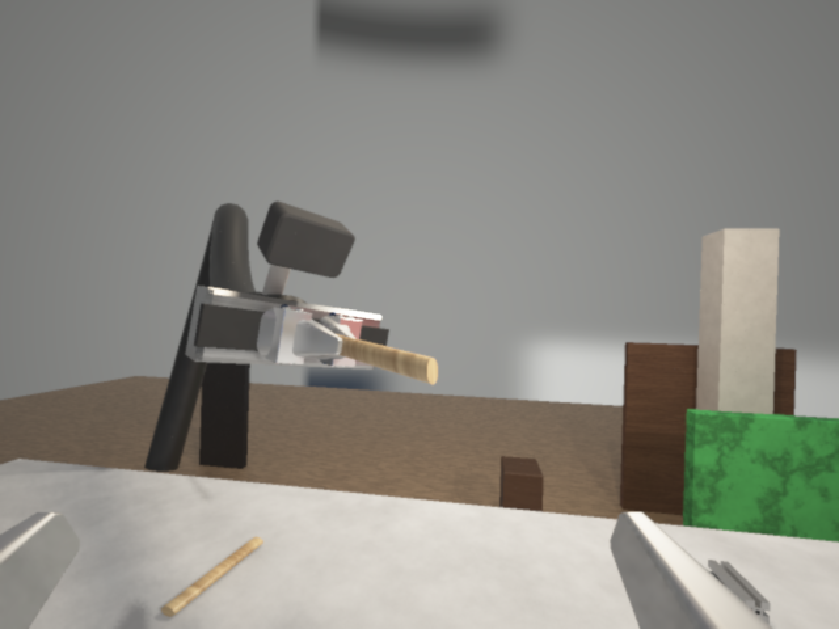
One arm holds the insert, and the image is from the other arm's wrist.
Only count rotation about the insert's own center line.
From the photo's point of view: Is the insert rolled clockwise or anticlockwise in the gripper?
anticlockwise
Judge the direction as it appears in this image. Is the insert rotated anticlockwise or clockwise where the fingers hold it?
anticlockwise
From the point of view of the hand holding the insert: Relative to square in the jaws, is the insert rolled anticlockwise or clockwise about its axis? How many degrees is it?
18 deg clockwise
